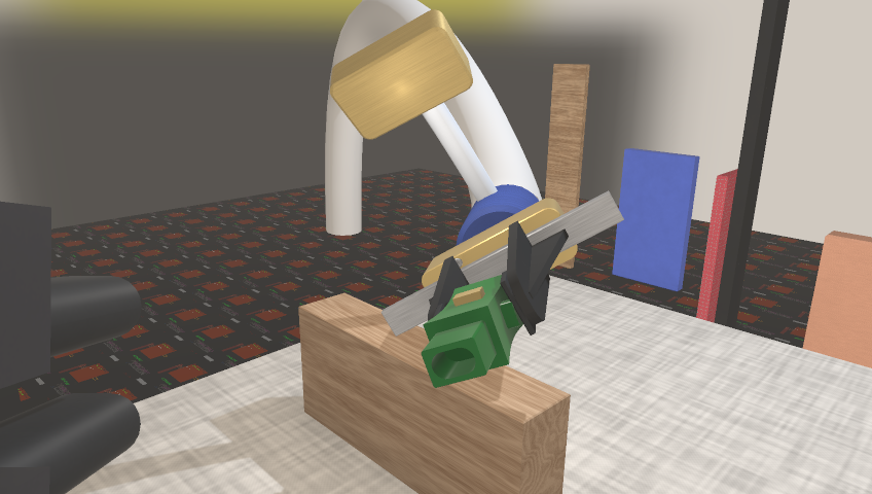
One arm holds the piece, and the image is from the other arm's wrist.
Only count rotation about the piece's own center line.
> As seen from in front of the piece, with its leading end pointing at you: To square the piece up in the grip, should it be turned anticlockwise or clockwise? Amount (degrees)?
anticlockwise, 9°

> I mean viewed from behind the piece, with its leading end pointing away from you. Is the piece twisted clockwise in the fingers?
no

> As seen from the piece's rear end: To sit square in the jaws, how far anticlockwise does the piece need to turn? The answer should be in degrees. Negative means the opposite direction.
-9

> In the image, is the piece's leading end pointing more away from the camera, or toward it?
toward

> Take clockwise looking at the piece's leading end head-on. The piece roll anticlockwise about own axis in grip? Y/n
no
